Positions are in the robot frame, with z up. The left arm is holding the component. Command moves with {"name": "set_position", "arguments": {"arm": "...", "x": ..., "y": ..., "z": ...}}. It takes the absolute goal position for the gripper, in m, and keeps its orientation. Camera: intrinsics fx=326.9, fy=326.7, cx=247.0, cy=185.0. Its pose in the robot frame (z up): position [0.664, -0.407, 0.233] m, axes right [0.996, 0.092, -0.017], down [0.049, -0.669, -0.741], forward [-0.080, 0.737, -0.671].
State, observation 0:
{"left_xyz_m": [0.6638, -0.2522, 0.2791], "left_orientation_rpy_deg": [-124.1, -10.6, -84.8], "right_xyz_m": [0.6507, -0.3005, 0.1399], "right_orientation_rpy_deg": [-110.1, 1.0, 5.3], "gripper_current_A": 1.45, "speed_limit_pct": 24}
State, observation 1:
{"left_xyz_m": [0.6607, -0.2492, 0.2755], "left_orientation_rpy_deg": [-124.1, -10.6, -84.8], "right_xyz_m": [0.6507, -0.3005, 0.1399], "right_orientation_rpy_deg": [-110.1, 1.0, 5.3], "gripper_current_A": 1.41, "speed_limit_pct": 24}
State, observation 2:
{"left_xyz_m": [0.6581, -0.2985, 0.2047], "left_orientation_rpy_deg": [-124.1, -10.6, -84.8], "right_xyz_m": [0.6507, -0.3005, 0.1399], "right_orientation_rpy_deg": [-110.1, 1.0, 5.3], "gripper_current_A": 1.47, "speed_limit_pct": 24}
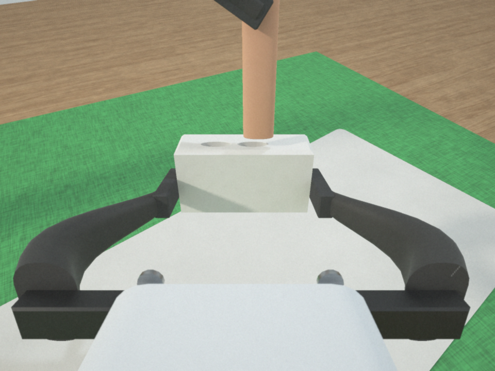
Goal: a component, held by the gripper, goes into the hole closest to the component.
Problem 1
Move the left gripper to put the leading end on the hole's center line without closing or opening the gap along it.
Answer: {"name": "set_position", "arguments": {"arm": "left", "x": 0.6558, "y": -0.2950, "z": 0.2040}}
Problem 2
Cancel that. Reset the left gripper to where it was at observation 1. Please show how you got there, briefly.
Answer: Now at [0.6581, -0.2985, 0.2047]
Move by [0.0026, 0.0493, 0.0708]
x: 0.6581 + 0.0026 = 0.6607
y: -0.2985 + 0.0493 = -0.2492
z: 0.2047 + 0.0708 = 0.2755
=> {"name": "set_position", "arguments": {"arm": "left", "x": 0.6607, "y": -0.2492, "z": 0.2755}}
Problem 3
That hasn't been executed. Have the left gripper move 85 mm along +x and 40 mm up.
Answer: {"name": "set_position", "arguments": {"arm": "left", "x": 0.7431, "y": -0.2985, "z": 0.2447}}
